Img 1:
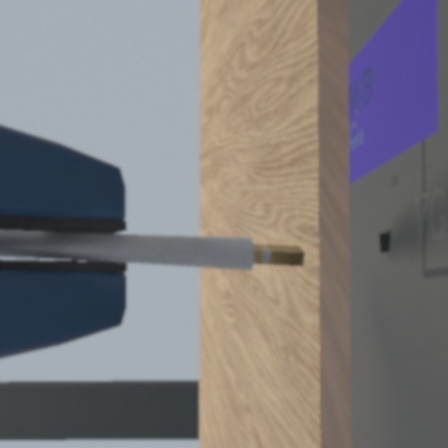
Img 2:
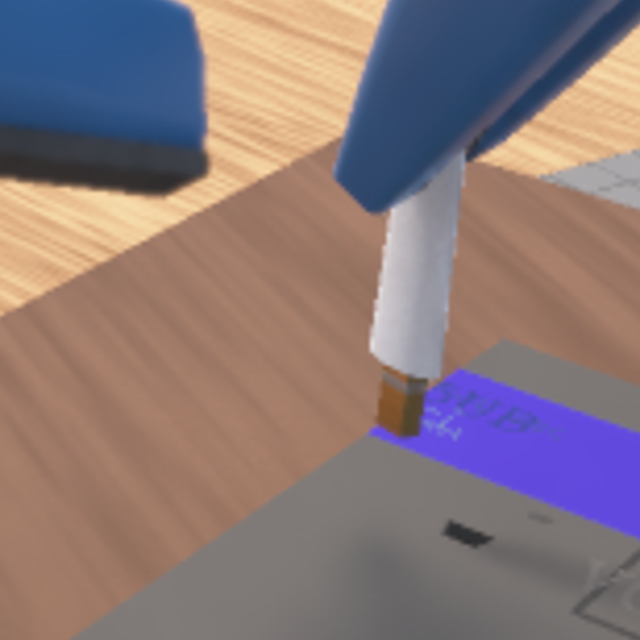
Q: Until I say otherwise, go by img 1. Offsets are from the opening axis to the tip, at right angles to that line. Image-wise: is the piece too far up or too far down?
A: Too far down
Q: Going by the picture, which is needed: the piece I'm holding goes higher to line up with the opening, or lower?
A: higher
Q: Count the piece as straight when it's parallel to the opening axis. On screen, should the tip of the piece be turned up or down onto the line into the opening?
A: up
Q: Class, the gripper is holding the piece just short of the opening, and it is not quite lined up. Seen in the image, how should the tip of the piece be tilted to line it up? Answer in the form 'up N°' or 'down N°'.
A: up 3°
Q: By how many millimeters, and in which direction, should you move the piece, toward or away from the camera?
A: 7.5 mm toward the camera
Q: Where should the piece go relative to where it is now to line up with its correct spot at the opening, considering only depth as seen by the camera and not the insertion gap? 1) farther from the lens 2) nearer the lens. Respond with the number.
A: 2
